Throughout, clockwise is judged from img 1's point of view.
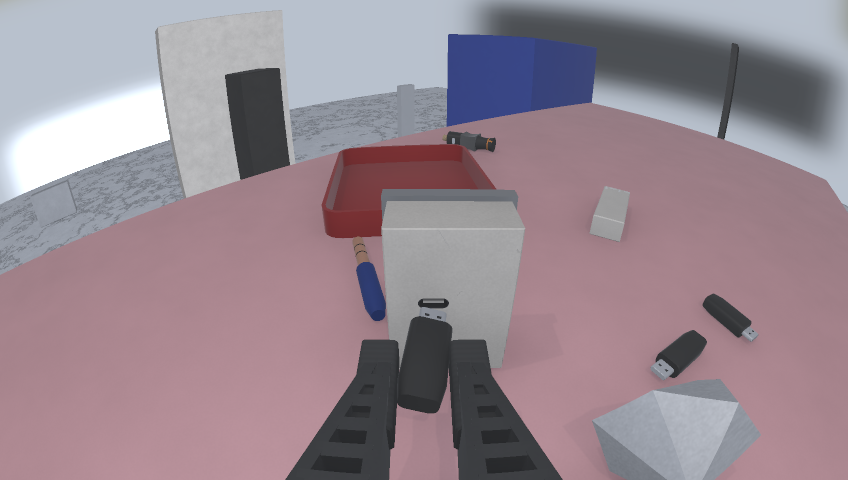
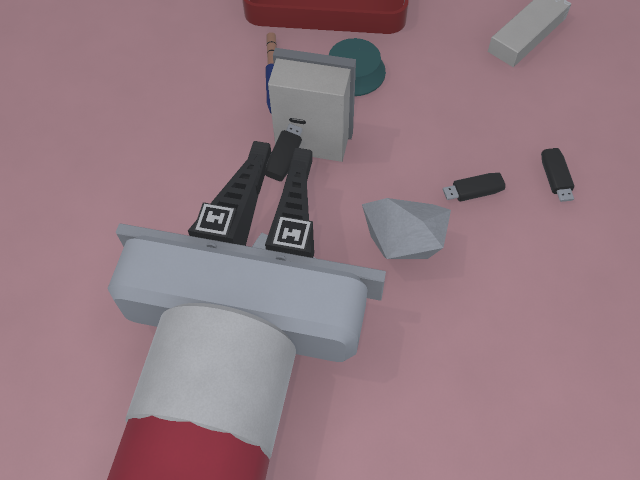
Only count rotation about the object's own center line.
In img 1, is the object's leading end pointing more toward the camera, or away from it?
Away

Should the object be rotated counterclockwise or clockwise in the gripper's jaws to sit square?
Counterclockwise
